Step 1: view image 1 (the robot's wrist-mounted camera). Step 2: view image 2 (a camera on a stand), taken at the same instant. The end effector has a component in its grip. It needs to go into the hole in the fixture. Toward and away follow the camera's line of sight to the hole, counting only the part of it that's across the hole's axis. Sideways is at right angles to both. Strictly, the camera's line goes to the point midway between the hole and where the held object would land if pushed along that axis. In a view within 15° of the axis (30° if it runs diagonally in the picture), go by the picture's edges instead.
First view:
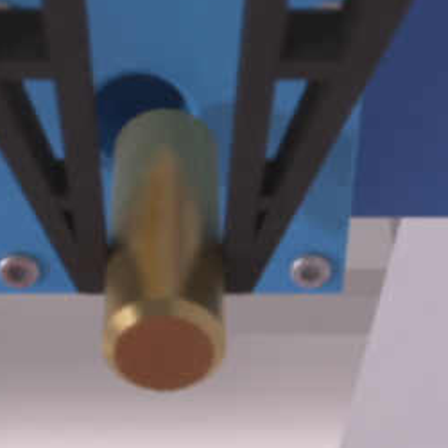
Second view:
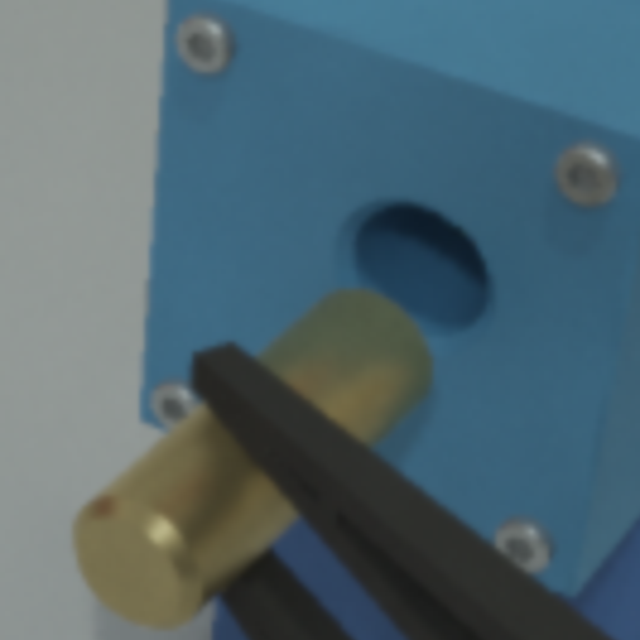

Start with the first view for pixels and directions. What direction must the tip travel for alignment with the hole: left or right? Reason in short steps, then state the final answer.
Tip at (165, 148), hole at (139, 125)
Gap along the axis ≈ 6.9 mm
Pushed straight in, it lands at (165, 124)
Its miss has a component of 26.6 px right
Scale that way ≈ 7.04 px/mm
Offset = 26.6 / 7.04 = 3.8 mm
Final answer: left
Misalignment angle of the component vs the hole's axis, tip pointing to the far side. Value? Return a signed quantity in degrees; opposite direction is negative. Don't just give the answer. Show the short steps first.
If it were straight, the component would be seen about 29° from end-on
It's seen about 32° from end-on
Its tail end leans 32 - 29 = 3° to the far side, so its tip points to the near side
Final answer: -3
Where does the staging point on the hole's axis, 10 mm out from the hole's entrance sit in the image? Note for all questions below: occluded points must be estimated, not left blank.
(137, 160)
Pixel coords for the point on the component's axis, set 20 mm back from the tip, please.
(165, 234)
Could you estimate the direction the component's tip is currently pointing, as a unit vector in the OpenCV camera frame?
[0.01, -0.65, 0.76]
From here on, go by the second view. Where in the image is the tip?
(376, 345)
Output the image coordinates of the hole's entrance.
(413, 278)
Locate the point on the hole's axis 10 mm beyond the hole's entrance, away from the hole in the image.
(364, 329)
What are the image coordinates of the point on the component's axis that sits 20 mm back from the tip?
(265, 447)
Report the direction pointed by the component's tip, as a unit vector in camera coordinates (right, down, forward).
[0.64, -0.52, 0.57]
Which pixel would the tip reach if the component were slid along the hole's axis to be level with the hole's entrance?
(410, 310)
